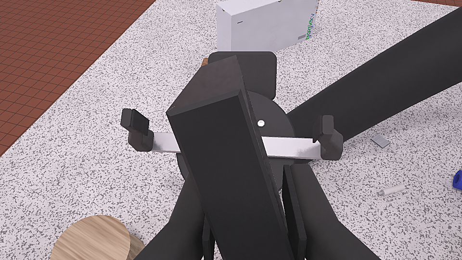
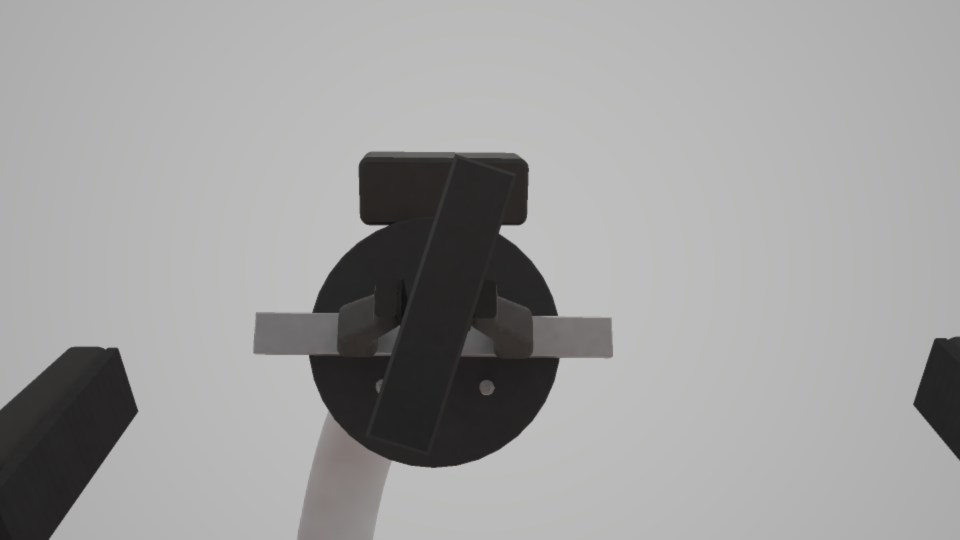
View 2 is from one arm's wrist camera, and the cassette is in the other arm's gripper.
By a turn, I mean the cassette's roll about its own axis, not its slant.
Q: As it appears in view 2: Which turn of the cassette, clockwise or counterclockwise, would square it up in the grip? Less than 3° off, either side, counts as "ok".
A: Counterclockwise
